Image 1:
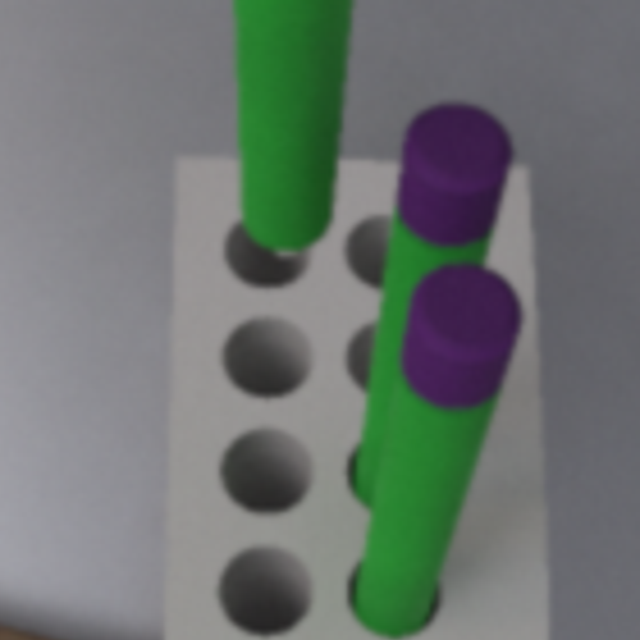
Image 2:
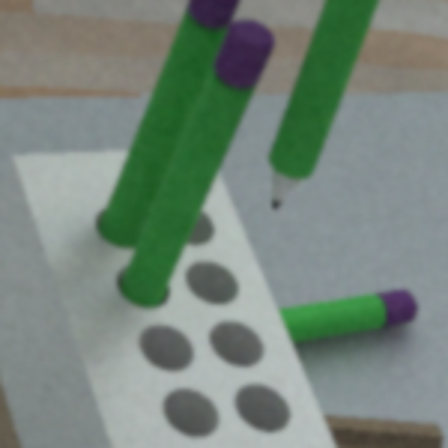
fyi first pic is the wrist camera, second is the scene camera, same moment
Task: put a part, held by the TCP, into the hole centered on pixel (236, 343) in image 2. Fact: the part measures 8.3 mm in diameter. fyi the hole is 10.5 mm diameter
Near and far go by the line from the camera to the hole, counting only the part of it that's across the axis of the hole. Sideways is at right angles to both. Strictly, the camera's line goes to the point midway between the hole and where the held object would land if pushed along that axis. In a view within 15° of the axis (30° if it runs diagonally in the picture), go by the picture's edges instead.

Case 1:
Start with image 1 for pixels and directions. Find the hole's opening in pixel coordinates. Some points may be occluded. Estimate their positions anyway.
(267, 357)

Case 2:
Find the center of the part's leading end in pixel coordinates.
(285, 255)

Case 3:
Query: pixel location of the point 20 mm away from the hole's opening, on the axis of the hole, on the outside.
(268, 277)

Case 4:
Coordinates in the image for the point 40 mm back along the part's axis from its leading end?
(292, 55)

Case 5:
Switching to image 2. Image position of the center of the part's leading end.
(274, 208)

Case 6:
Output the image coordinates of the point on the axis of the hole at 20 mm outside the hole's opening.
(268, 277)

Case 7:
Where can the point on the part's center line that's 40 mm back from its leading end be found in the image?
(337, 38)

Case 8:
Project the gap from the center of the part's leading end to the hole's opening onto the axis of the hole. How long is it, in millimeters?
33.8 mm

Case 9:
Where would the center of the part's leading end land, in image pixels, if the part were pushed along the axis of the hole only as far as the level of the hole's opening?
(220, 322)

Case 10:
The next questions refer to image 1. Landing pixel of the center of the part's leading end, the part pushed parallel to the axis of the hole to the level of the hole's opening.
(281, 396)

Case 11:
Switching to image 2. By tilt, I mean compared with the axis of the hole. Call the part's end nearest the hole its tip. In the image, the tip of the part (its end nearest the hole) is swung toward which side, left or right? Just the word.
right

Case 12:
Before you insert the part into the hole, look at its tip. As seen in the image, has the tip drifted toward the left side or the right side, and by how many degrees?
The right side, 3.7 degrees

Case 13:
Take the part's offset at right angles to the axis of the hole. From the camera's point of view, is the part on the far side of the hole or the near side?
The far side

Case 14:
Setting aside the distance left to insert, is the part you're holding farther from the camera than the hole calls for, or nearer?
Farther

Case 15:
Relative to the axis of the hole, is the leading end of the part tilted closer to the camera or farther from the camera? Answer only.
Closer
